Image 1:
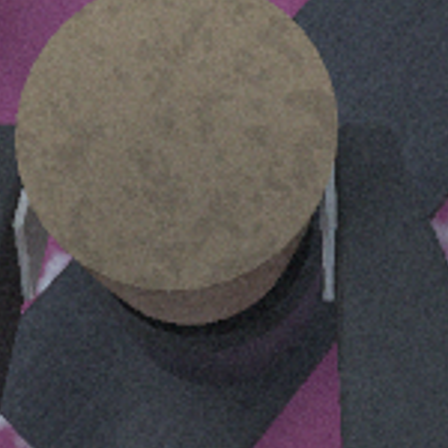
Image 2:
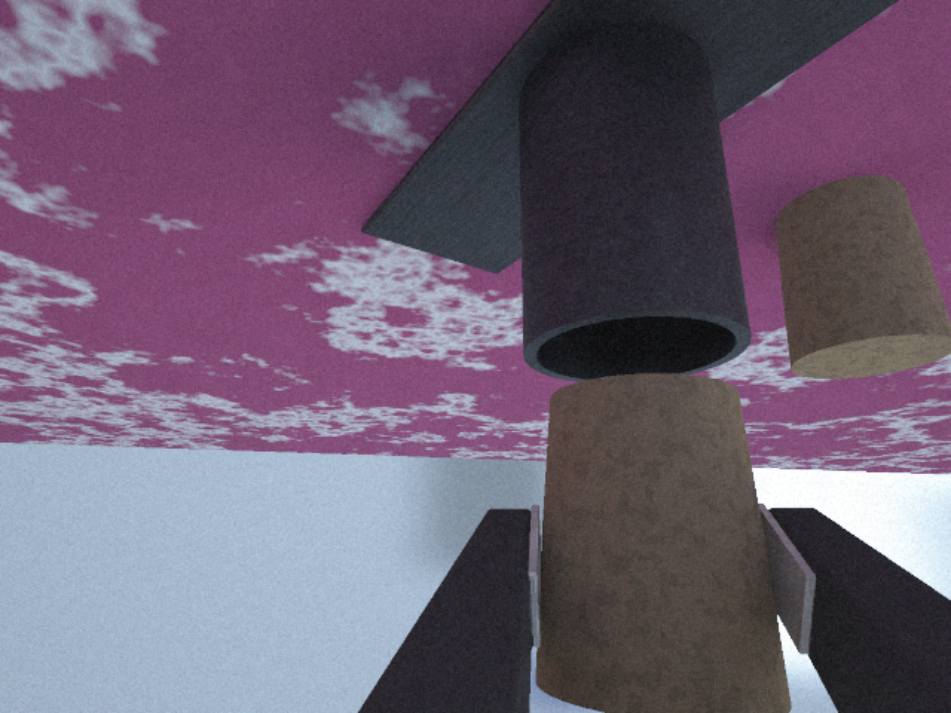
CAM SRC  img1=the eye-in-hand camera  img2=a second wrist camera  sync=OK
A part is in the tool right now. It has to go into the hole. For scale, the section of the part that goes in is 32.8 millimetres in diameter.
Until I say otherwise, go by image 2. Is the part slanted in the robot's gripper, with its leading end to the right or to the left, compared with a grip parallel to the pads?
right

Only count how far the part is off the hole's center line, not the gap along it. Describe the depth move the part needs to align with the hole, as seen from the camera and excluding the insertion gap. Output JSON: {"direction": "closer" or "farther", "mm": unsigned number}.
{"direction": "farther", "mm": 1.0}

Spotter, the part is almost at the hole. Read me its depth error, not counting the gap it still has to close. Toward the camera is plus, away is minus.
+1.0 mm

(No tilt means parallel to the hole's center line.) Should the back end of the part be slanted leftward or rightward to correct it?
It should be slanted rightward.

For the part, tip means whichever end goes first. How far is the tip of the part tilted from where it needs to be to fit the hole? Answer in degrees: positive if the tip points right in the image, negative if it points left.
+1.6°
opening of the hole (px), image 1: (201, 217)
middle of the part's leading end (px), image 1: (193, 211)
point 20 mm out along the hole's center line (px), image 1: (192, 184)
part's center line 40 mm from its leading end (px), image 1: (179, 131)
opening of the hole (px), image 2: (632, 353)
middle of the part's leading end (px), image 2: (640, 399)
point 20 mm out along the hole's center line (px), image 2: (641, 469)
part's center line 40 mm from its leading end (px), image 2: (654, 664)
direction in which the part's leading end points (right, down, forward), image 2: [0.03, -0.95, 0.30]
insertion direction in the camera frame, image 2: [0.01, -0.95, 0.31]
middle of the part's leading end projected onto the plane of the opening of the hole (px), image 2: (636, 351)
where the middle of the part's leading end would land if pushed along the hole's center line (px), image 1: (197, 224)
